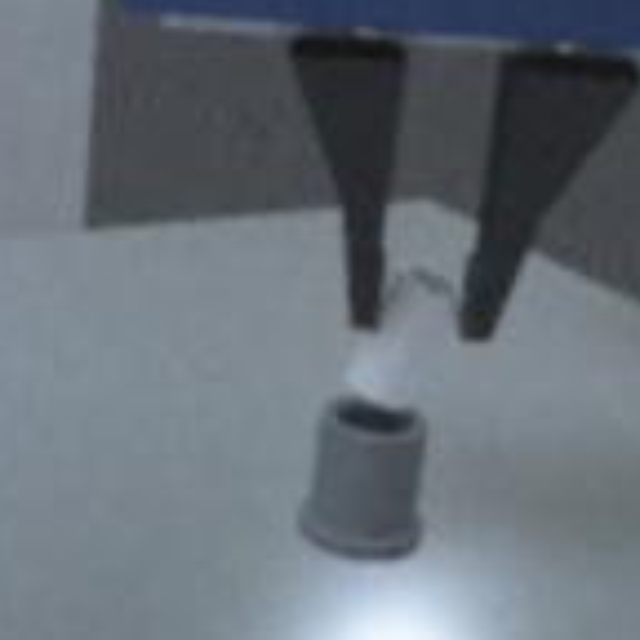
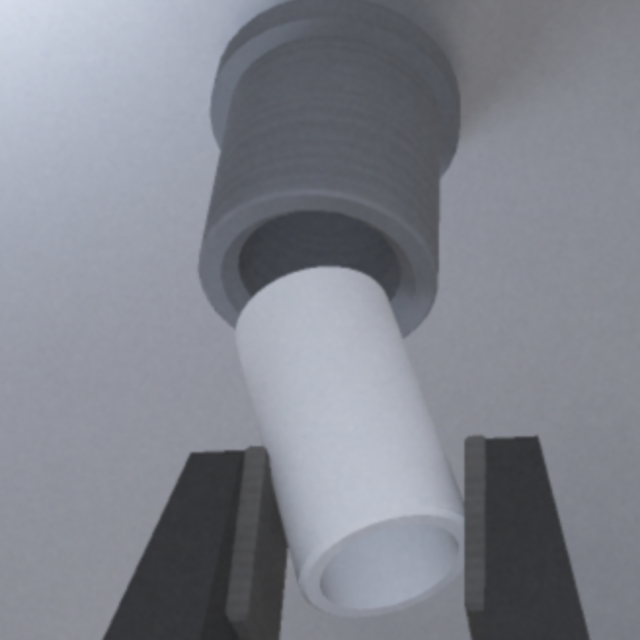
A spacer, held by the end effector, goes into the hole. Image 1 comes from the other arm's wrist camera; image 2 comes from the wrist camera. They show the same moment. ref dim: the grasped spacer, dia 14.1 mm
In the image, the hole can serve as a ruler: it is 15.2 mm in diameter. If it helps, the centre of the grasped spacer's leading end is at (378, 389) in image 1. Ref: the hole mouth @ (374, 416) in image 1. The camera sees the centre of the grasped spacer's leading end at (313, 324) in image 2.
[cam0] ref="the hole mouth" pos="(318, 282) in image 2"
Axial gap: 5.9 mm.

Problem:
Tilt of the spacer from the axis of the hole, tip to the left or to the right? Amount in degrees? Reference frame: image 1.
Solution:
17° left
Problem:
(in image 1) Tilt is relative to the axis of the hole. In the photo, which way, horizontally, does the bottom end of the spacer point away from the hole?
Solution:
Left
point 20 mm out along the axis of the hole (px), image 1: (386, 327)
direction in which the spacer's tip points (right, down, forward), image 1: [-0.32, 0.84, 0.43]
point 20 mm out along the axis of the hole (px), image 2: (300, 454)
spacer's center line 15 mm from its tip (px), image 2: (354, 453)
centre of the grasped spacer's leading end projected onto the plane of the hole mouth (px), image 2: (318, 278)
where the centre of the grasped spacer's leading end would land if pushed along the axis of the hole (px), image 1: (374, 415)
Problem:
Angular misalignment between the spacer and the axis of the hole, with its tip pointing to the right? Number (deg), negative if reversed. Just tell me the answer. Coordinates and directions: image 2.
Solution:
-17
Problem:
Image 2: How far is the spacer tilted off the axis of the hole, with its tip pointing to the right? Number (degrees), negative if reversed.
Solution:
-17
